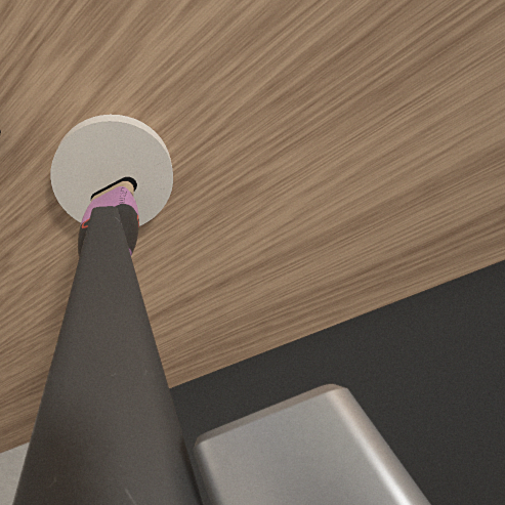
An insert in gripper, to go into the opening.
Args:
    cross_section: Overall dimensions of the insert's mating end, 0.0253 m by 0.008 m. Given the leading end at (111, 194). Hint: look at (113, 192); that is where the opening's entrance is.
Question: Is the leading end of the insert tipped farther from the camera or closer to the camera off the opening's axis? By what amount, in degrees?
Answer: 0°

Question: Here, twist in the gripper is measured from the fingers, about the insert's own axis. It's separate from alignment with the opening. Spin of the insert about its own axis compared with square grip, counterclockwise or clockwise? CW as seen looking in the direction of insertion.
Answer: Counterclockwise
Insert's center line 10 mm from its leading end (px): (110, 204)
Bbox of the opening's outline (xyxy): [90, 176, 136, 207]
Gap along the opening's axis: 1.0 mm
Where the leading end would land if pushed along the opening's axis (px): (111, 193)
